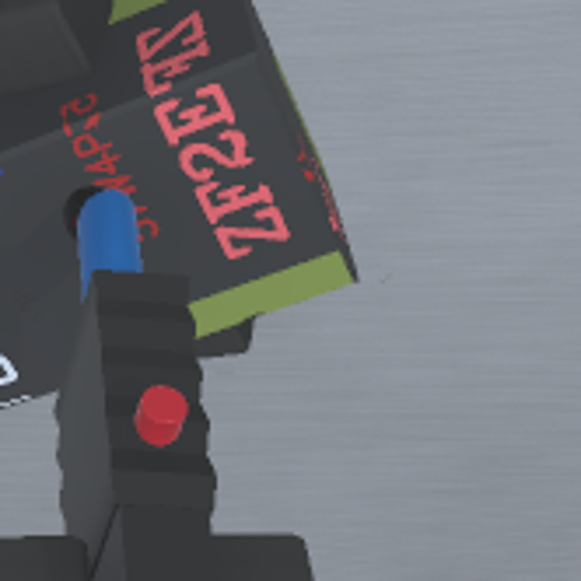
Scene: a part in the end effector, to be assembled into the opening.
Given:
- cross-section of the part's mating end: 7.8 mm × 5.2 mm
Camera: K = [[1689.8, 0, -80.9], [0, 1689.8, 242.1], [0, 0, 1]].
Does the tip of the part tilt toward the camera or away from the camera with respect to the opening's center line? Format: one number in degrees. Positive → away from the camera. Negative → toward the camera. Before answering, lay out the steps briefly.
Tip at (106, 217)
30 mm back along its center line: (132, 499)
If it were straight, that would be at (141, 464)
The difference has a component of 36.9 px away from the camera
At about 8.63 px/mm, that's 36.9 / 8.63 = 4.3 mm
Its tail end leans asin(4.3 / 30) = 8° that way, so its tip points toward the camera
Answer: -8
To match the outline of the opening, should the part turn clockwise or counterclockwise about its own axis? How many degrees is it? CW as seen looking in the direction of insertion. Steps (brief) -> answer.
Across its tip, its midline runs from (78, 215) to (133, 219)
Matched to the opening, that would run from (79, 226) to (132, 209)
So it's rolled about 33° clockwise
Answer: counterclockwise, 33°
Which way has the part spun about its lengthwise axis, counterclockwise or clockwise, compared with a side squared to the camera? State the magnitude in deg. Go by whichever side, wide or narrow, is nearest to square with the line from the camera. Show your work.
Across its tip, its midline runs from (78, 215) to (133, 219)
Square to the camera, that would run from (77, 220) to (134, 215)
So it's rolled about 14° clockwise
Answer: clockwise, 14°
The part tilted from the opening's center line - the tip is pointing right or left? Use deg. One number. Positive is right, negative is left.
2
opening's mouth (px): (98, 221)
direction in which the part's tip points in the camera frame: [0.00, -0.75, 0.66]
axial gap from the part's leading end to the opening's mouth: 1.4 mm
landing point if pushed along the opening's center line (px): (104, 207)
